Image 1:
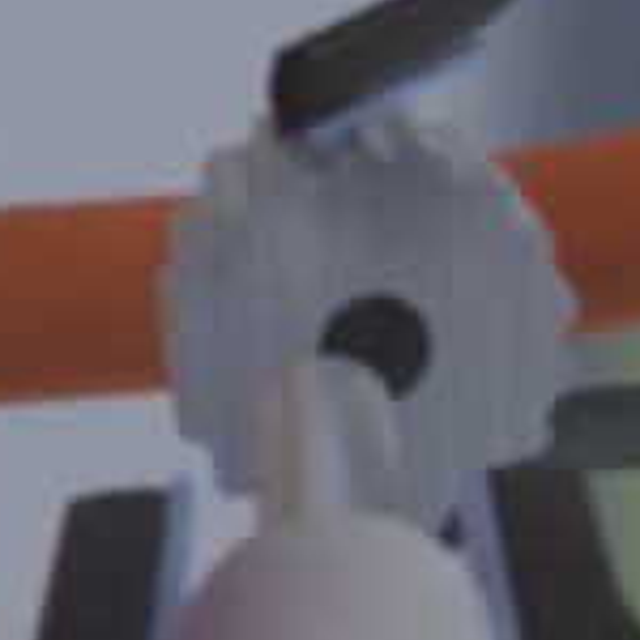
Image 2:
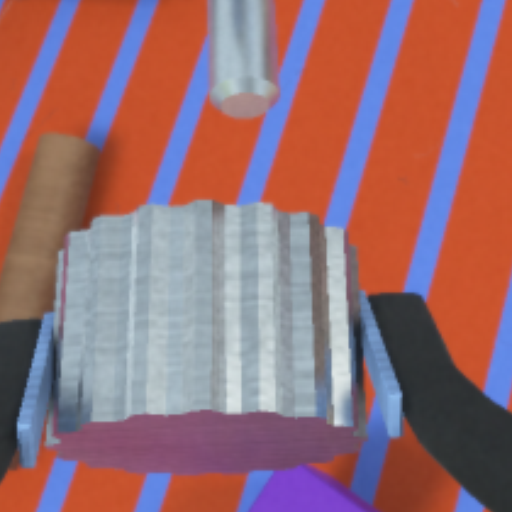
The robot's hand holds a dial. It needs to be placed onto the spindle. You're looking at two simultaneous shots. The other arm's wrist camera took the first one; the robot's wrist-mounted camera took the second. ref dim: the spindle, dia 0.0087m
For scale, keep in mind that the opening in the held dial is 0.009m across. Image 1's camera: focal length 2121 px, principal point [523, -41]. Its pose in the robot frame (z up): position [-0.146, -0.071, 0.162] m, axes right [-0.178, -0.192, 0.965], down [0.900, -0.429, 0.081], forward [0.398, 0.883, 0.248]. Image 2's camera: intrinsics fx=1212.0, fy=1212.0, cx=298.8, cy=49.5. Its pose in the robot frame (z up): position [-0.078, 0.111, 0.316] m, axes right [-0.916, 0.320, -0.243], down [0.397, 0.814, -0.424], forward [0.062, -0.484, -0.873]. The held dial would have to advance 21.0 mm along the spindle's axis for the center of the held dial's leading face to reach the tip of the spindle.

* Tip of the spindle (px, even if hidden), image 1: [325, 410]
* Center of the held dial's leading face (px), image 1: [375, 349]
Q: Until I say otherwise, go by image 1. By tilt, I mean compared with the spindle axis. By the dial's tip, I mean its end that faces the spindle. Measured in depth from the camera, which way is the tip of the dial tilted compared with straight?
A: Toward the camera
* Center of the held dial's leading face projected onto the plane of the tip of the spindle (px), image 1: [387, 463]
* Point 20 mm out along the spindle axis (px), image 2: [251, 258]
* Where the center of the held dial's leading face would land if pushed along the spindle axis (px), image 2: [206, 92]
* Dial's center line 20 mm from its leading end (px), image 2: [208, 445]
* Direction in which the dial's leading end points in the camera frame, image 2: [-0.03, -0.87, 0.49]
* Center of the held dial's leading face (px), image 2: [209, 255]
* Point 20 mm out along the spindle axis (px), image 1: [321, 306]
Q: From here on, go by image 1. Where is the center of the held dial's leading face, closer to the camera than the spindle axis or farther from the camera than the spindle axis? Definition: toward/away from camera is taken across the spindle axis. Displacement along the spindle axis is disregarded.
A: Farther
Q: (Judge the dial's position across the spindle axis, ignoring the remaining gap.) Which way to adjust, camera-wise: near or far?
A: Near.
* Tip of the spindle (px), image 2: [245, 105]
